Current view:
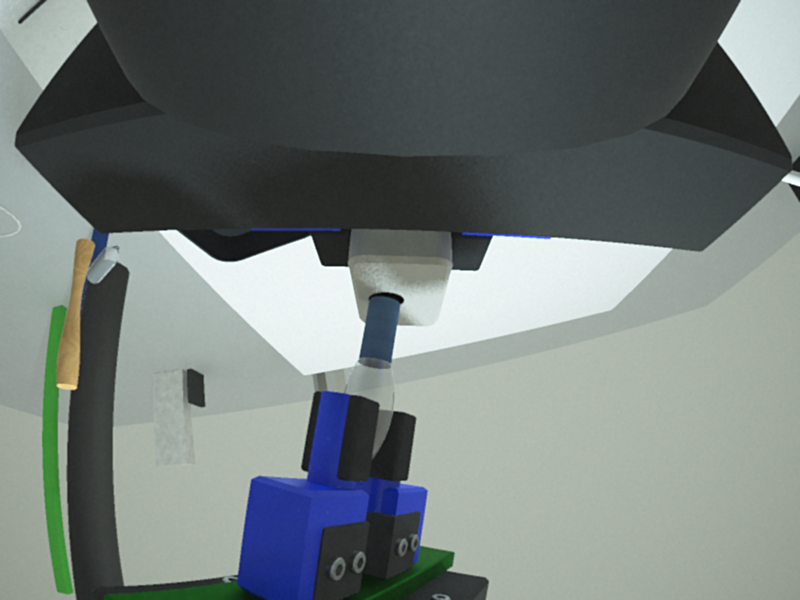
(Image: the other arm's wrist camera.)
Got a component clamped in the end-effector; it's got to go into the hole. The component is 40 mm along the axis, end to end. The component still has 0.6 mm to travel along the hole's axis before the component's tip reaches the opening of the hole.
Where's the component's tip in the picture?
(385, 302)
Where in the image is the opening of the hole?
(386, 299)
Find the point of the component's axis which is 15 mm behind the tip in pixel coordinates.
(375, 358)
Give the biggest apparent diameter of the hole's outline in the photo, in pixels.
36
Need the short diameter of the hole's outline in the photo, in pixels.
15
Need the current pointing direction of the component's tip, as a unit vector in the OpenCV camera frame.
[0.15, -0.92, 0.37]
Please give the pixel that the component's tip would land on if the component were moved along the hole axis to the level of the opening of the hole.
(385, 300)
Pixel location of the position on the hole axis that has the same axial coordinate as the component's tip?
(386, 301)
